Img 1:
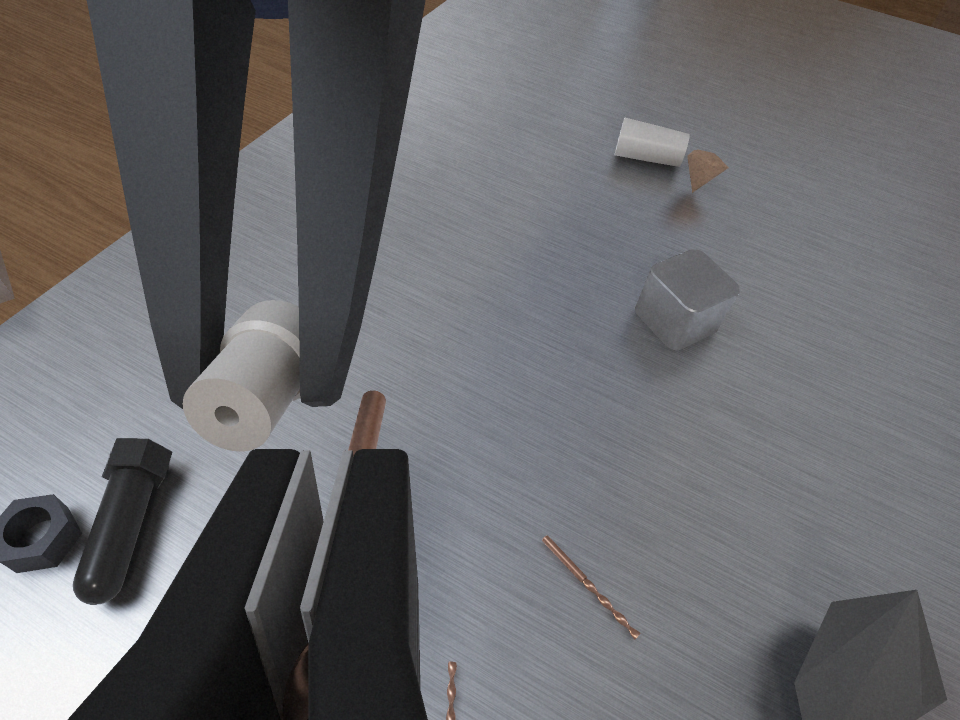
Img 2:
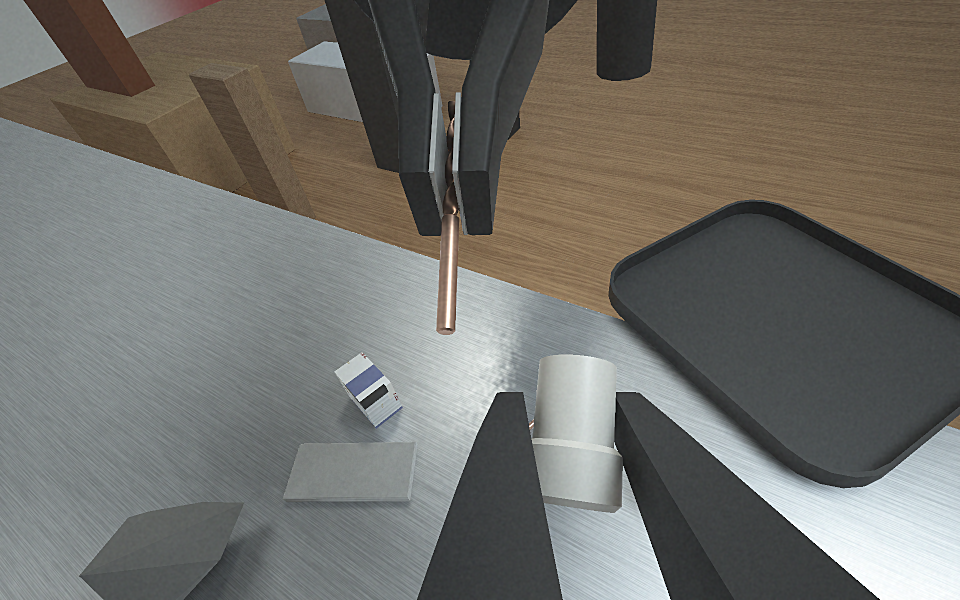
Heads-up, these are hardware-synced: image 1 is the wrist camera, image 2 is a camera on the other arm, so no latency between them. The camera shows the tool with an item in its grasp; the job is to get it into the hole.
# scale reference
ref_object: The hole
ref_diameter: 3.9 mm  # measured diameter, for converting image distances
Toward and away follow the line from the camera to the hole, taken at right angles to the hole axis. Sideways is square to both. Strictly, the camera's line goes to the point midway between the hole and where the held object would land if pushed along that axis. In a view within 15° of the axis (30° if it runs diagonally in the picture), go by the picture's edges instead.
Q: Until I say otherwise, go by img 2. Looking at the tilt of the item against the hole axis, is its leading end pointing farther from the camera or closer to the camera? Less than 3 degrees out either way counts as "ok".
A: ok
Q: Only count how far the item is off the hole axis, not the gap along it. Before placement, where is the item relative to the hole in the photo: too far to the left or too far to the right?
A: It's too far to the left.
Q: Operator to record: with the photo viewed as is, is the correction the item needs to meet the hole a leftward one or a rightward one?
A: Rightward
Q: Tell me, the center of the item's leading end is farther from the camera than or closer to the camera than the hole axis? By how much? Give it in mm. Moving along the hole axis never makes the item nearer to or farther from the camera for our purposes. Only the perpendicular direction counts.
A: Closer, 5.9 mm
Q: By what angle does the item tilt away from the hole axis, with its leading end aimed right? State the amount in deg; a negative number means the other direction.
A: 7.1
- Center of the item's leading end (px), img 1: (374, 398)
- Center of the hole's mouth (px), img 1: (226, 416)
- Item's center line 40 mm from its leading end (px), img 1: (312, 661)
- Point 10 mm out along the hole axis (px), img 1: (194, 458)
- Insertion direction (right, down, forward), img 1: [0.12, -0.53, 0.84]
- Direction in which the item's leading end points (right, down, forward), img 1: [0.00, -0.54, 0.84]
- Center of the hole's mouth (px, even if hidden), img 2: (577, 365)
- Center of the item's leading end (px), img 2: (445, 332)
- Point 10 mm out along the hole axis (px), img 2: (580, 314)
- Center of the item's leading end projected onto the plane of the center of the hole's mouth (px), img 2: (444, 340)
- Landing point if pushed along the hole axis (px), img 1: (376, 393)
